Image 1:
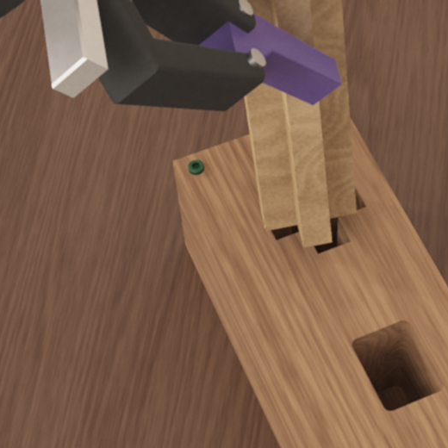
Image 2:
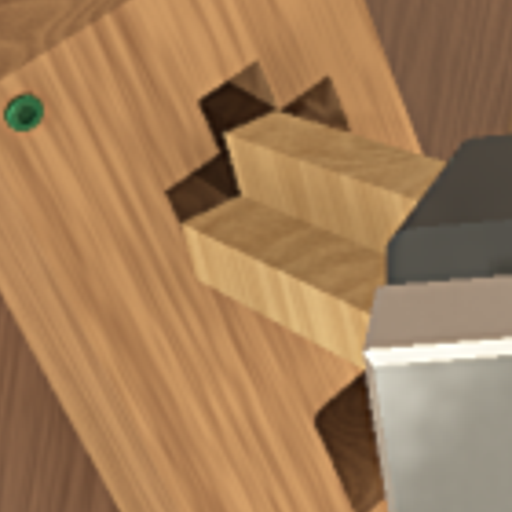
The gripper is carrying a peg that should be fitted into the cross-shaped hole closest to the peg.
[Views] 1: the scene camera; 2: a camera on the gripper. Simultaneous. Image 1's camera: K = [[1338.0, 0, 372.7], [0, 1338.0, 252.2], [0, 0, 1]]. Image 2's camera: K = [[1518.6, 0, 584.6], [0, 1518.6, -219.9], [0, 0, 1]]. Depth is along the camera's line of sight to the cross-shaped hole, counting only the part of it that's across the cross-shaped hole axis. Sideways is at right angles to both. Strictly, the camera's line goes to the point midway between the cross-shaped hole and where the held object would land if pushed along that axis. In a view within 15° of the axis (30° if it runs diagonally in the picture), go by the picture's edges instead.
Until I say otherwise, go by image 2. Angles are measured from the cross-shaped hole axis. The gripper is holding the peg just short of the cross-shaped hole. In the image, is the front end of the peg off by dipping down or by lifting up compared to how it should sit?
down

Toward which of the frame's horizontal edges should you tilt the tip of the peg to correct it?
Toward the top edge

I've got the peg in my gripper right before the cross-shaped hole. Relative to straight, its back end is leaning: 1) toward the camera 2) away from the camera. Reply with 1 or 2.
1

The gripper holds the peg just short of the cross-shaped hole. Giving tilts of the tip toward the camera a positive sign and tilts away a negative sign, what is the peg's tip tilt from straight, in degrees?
-10°

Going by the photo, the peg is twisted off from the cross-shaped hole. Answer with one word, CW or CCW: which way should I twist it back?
CCW

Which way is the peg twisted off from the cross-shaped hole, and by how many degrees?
Clockwise, 12°

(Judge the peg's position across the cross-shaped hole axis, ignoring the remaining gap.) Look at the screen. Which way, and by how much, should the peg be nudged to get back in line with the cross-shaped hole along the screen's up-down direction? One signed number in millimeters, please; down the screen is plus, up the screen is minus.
-4.9 mm

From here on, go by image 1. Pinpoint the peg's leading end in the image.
(308, 212)

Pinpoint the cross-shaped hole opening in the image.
(314, 209)

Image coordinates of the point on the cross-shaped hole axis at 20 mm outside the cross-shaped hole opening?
(314, 170)

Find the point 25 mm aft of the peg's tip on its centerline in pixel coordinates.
(301, 149)

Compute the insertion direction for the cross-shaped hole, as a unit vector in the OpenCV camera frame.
[-0.04, 0.53, 0.85]

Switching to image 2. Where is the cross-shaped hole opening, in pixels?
(262, 159)

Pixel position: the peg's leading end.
(274, 209)

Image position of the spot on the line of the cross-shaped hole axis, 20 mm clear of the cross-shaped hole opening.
(338, 206)

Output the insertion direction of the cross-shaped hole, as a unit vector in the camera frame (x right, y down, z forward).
[-0.67, -0.15, 0.72]

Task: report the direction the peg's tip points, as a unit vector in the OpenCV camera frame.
[-0.62, 0.03, 0.79]

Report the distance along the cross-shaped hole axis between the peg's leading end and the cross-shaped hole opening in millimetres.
6.4 mm

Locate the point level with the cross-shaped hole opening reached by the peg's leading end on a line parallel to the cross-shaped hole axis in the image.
(251, 194)

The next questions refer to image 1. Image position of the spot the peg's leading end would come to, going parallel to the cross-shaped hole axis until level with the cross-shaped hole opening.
(308, 224)

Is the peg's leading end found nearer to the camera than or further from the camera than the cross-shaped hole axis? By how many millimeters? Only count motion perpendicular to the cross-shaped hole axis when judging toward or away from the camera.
5.0 mm nearer

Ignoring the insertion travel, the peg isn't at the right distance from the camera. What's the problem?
It's too close to the camera.

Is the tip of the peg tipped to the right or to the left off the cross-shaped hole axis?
right

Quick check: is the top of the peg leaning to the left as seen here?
Yes.
